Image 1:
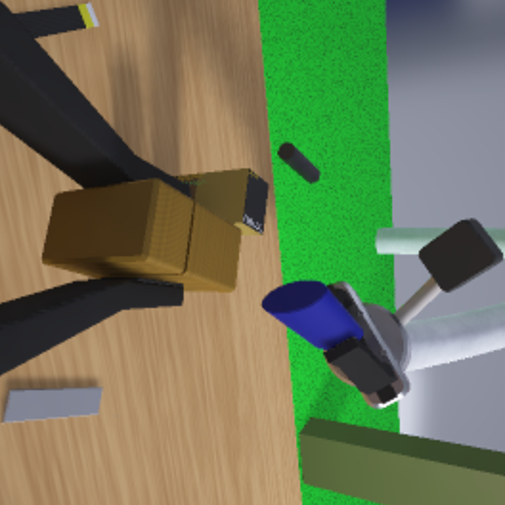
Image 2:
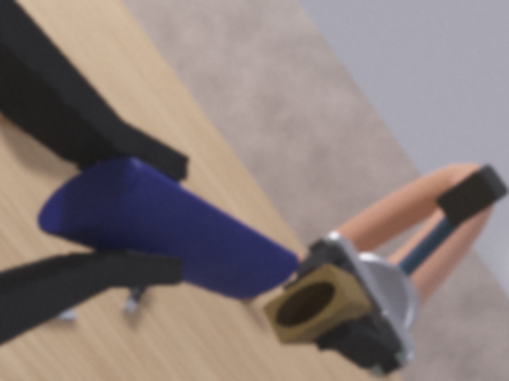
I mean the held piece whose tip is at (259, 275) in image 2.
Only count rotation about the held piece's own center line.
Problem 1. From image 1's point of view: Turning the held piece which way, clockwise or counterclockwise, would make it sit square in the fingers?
counterclockwise
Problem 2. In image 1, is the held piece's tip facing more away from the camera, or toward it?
toward
